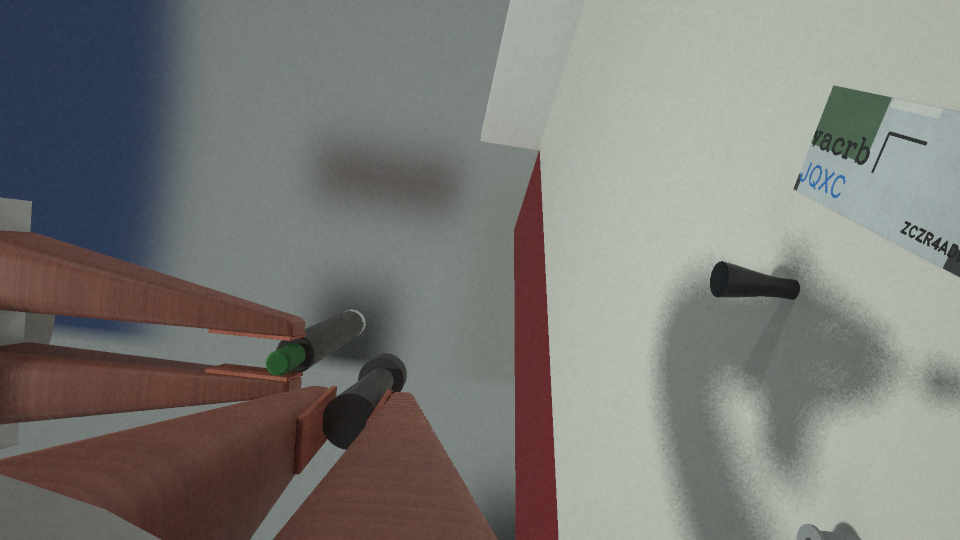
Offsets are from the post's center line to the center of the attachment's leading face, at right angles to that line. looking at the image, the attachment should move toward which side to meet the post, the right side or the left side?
the left side
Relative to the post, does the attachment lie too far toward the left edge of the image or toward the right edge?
It lies too far toward the right edge.
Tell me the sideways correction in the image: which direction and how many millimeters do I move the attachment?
Left, 33.7 mm
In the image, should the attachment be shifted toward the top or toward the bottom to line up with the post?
Toward the top
